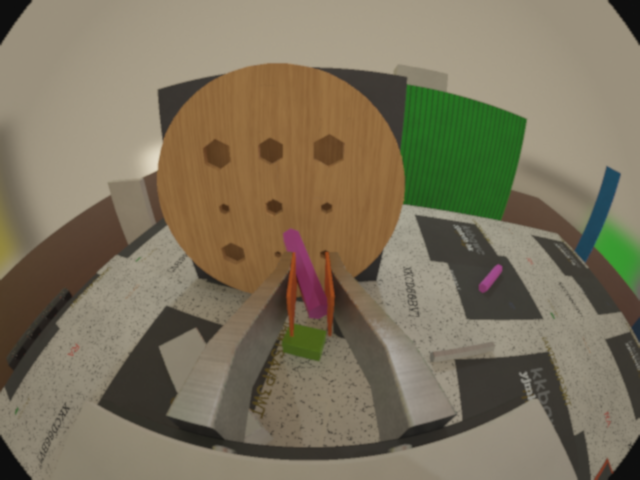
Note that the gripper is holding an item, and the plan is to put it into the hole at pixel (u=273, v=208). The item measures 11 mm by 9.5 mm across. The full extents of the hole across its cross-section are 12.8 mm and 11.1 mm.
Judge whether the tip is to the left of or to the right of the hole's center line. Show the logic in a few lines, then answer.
Tip at (290, 235), hole at (273, 208)
Gap along the axis ≈ 20.7 mm
Pushed straight in, it lands at (293, 220)
Its miss has a component of 21.5 px to the right
Scale that way ≈ 1.46 px/mm
Offset = 21.5 / 1.46 = 14.7 mm
Answer: Right

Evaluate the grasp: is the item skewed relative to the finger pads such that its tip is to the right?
No

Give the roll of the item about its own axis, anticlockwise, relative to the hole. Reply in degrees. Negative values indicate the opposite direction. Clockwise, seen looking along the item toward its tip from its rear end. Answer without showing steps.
0

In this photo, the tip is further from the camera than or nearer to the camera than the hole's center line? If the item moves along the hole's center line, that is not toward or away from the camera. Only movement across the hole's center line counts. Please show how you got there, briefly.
Tip at (290, 235), hole at (273, 208)
Gap along the axis ≈ 20.7 mm
Pushed straight in, it lands at (293, 220)
Its miss has a component of 7.2 px further from the camera
Scale that way ≈ 1.3 px/mm
Offset = 7.2 / 1.3 = 5.5 mm
Answer: Further

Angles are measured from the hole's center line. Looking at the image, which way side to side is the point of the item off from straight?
Left

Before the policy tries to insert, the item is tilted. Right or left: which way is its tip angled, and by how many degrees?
Left, 17 degrees

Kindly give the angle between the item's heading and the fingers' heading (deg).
20

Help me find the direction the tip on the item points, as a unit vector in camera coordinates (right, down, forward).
[-0.31, -0.59, 0.75]

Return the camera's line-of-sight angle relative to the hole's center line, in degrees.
26

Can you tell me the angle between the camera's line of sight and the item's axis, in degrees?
38

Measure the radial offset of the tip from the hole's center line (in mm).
15.8
